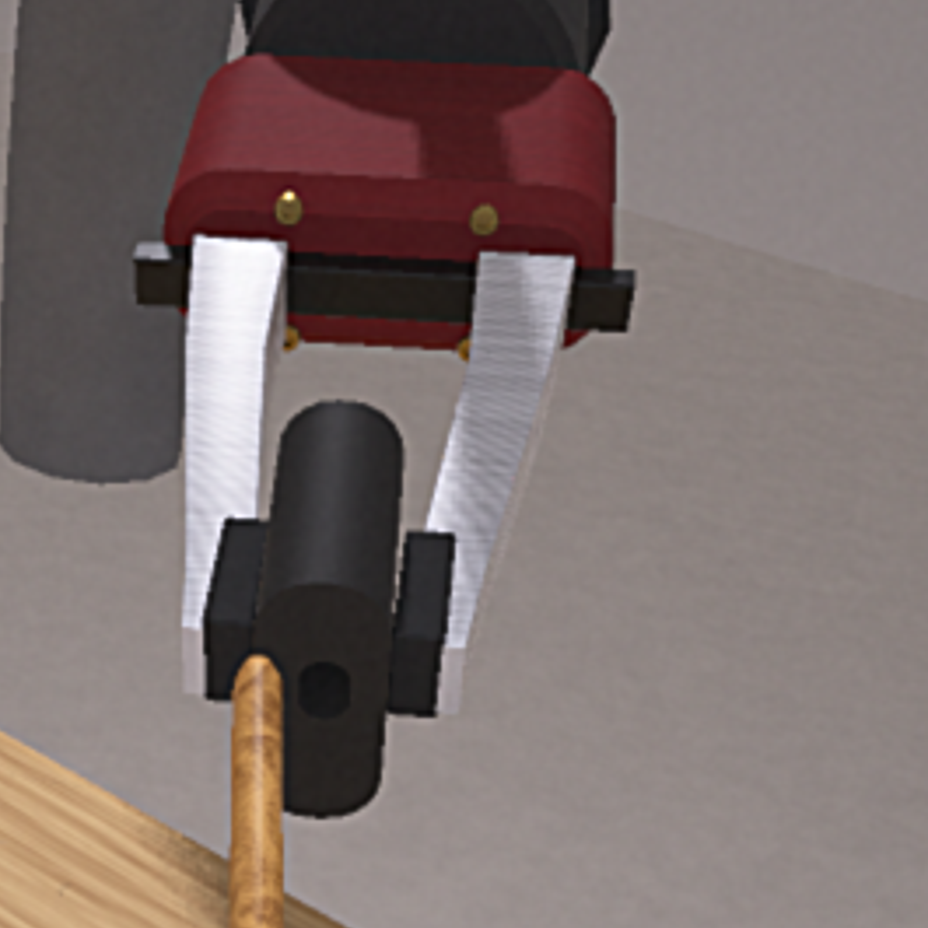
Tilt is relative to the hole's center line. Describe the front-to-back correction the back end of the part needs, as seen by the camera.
Leaning away from the camera
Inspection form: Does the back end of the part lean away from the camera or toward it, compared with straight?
The back end leans 2° toward the camera.
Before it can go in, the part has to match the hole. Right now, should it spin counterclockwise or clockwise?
counterclockwise
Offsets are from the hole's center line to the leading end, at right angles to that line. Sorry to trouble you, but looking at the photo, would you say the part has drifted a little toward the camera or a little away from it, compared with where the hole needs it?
toward
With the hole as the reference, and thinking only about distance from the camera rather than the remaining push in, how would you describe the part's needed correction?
Further from the camera
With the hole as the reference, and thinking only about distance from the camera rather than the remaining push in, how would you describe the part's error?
Closer to the camera than the target
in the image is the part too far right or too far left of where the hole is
too far left
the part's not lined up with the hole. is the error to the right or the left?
to the left
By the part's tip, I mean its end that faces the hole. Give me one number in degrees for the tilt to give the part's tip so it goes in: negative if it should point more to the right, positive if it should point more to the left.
-5°
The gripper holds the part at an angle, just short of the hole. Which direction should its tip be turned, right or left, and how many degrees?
Right, 5 degrees
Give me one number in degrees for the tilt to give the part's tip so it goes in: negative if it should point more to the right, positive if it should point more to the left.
-5°
